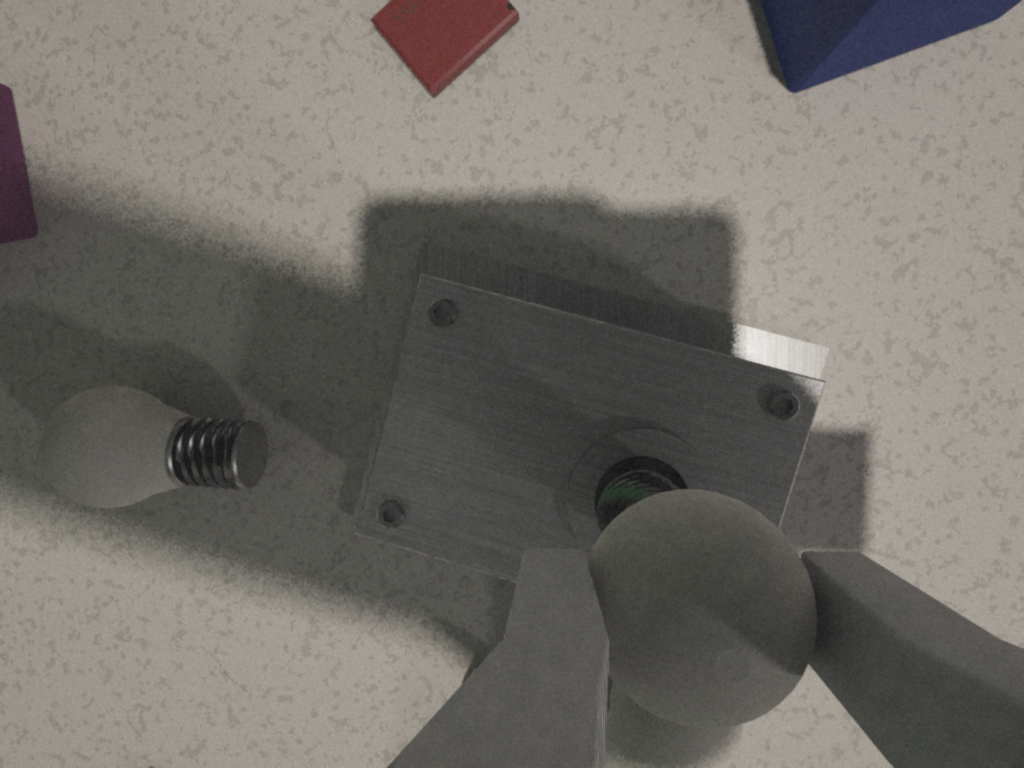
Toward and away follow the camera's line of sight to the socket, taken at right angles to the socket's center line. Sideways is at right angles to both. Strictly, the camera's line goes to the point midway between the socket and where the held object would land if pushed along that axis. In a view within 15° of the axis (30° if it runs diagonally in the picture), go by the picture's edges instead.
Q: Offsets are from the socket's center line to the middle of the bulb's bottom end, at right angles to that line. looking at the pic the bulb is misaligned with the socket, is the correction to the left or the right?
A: to the right
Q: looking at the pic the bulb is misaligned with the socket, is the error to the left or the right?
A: to the left
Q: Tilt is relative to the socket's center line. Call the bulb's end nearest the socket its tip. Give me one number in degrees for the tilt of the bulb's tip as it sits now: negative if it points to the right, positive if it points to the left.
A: +4°
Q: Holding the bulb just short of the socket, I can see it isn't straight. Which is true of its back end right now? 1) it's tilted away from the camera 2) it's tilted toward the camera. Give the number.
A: 1
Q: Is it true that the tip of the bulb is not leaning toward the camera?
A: No
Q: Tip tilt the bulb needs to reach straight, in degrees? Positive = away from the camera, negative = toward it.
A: +6°
